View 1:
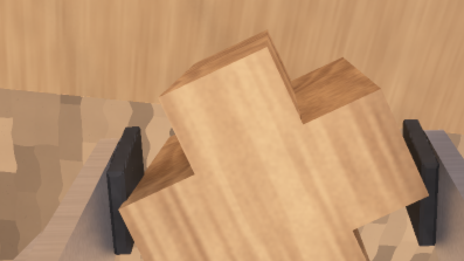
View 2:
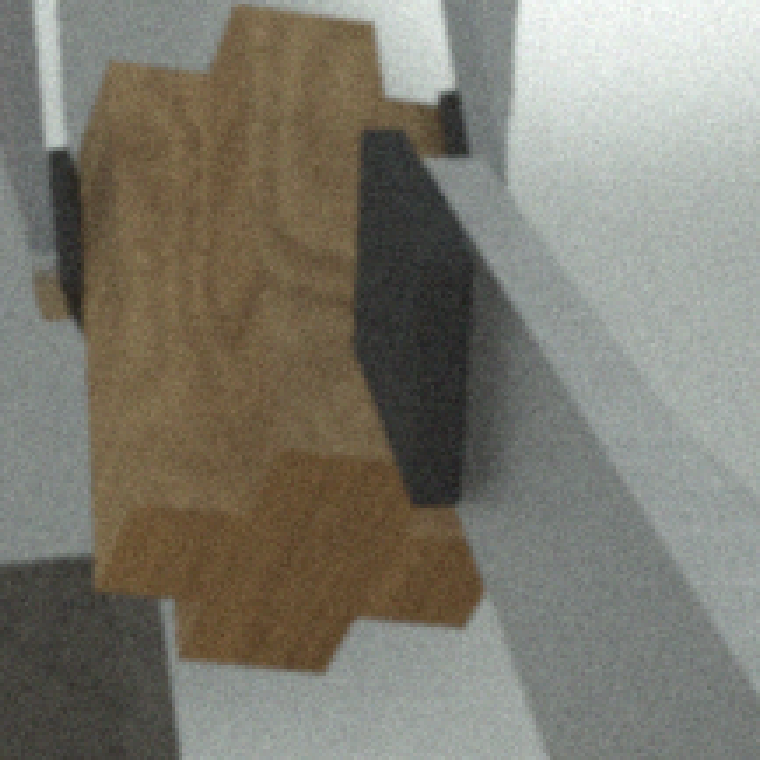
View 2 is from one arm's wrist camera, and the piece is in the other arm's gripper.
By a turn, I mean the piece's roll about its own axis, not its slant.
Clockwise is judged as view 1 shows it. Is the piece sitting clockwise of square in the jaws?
No

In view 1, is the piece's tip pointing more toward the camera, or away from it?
Away

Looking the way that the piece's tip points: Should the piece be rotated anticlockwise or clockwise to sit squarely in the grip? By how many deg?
Clockwise, 23°

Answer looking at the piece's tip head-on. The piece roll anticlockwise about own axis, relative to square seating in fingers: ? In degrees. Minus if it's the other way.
-23

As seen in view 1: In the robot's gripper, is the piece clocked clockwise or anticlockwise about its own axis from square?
Anticlockwise
